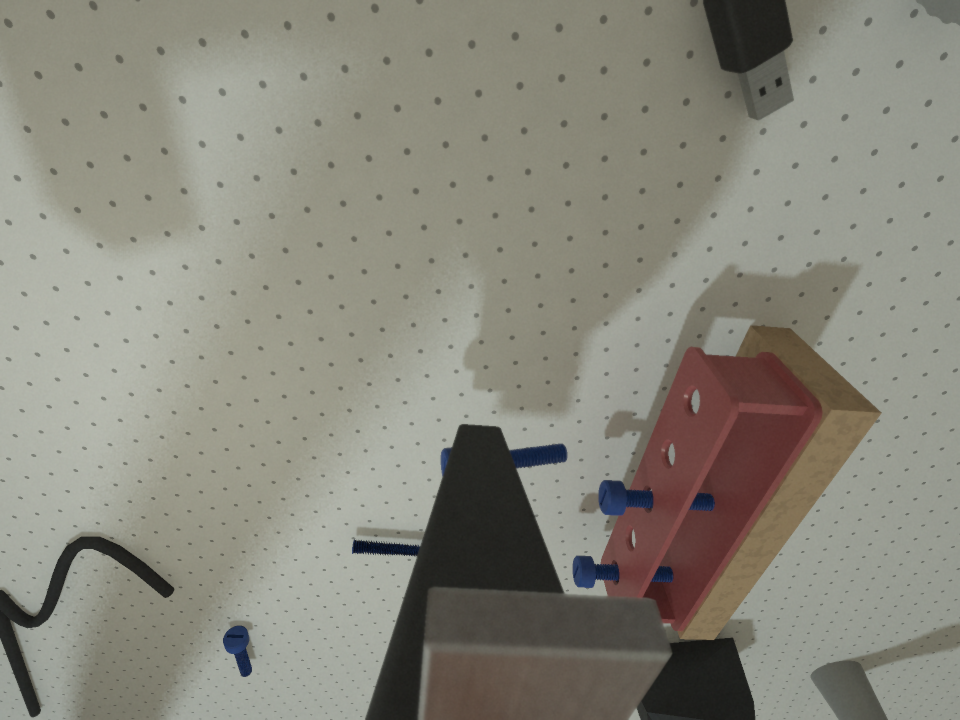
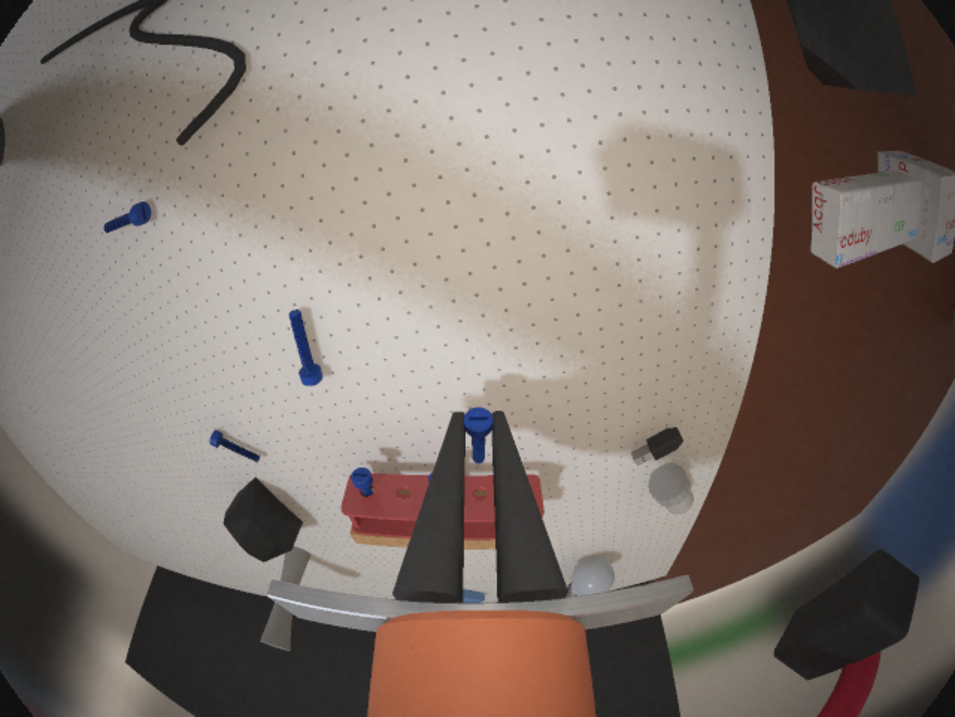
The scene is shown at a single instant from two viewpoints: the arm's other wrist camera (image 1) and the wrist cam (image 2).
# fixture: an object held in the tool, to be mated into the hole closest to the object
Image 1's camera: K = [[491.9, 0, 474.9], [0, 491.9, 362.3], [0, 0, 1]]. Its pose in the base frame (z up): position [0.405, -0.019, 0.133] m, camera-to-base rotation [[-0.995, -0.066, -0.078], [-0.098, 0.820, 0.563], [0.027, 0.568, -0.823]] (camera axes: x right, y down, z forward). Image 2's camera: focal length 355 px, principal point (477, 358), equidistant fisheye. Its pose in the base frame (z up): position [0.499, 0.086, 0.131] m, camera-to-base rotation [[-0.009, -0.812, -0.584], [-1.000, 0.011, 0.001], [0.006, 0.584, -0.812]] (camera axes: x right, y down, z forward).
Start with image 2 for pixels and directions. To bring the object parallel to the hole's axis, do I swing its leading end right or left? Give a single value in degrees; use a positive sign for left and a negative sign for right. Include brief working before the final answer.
Leading end at (478, 458)
30 mm back along its center line: (478, 428)
If it were straight, that would be at (478, 414)
The difference has a component of 0.2 px right
At about 2.43 px/mm, that's 0.2 / 2.43 = 0.1 mm
Its back end leans asin(0.1 / 30) = 0° that way
So: 0

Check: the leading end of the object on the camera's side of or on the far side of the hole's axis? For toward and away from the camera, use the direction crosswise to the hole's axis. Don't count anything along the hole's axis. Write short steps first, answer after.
Image 2: leading end at (478, 458), hole at (480, 493)
Image 1: leading end at (563, 452), hole at (667, 454)
Let g be the gap along the axis, d the offset away from image 2's camera, and s the offset to the right in image 2
s ≈ -0.7 mm
In image 2 it looks 17.0 mm out along the axis: 0.54 g + 0.84 d = 17.0
In image 1 it looks 29.9 mm out along the axis: 0.9 g + 0.32 d - 0.31 s = 29.9
Solving: g = 33.4 mm, d = -1.2 mm
So: Camera's side

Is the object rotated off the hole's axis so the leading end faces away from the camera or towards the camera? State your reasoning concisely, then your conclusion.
If it were straight, the object would be seen about 38° from end-on
It's seen about 24° from end-on
Its back end leans 38 - 24 = 14° towards the camera, so its leading end points away from the camera
So: Away

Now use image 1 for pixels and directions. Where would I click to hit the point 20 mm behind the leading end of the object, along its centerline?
(502, 460)

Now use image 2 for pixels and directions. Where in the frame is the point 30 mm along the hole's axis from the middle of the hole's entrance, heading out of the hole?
(480, 460)

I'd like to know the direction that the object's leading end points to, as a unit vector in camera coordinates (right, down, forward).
[0.01, 0.65, 0.76]

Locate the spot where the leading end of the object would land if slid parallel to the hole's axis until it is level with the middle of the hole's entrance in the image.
(479, 495)

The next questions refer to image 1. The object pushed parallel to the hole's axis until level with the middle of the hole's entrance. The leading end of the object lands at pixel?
(668, 458)

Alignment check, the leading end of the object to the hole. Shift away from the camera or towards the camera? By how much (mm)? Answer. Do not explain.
0.3 mm away
